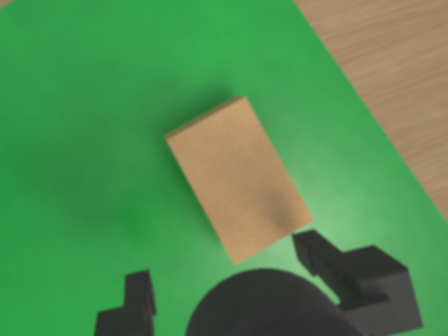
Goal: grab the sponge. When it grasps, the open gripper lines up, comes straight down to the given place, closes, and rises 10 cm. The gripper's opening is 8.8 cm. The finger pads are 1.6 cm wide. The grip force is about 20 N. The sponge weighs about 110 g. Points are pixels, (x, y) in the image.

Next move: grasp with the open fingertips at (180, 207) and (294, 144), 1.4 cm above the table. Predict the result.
It's held firmly, and lifts cleanly.
